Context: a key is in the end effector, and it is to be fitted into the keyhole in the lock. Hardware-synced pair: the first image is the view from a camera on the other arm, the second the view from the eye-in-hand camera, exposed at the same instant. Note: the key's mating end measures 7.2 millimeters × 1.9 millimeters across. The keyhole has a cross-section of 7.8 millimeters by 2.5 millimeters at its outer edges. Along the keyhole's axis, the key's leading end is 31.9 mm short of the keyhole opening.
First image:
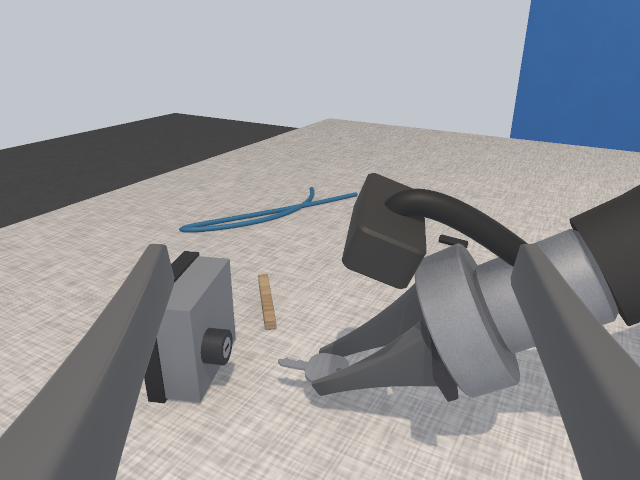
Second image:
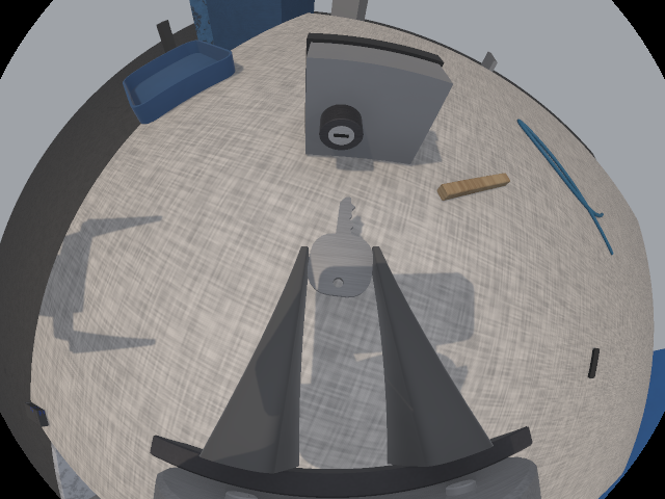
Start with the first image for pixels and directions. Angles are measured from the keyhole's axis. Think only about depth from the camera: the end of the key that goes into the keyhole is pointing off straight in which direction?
Away from the camera

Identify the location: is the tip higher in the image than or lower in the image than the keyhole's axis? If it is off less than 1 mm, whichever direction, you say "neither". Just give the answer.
lower

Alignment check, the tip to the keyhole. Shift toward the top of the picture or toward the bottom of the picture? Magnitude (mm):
4.7 mm up

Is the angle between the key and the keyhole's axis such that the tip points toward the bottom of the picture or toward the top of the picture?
up

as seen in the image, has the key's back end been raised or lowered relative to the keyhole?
it's been lowered.

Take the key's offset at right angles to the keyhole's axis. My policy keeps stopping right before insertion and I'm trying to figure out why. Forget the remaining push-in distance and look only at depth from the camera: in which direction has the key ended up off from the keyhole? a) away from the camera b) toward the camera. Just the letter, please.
a

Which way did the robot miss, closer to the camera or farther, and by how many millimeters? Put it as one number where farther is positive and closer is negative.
+8.9 mm

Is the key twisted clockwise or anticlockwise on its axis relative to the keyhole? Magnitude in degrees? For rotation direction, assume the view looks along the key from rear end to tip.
5 degrees anticlockwise

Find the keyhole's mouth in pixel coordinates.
[226, 347]

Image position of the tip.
[278, 360]

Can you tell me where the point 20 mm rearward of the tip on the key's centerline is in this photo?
[308, 366]

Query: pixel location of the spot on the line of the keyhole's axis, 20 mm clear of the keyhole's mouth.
[257, 350]

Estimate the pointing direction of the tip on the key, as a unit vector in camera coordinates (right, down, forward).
[-0.96, -0.12, 0.24]

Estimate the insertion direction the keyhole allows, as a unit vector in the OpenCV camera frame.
[-0.99, -0.07, 0.14]

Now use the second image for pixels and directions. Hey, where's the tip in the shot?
[348, 198]

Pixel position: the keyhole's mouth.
[341, 135]

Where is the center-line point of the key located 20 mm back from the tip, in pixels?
[343, 237]

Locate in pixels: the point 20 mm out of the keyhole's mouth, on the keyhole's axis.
[341, 165]

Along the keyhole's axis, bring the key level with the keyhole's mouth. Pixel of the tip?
[347, 148]

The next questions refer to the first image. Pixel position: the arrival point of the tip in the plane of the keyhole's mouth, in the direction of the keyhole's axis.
[230, 355]
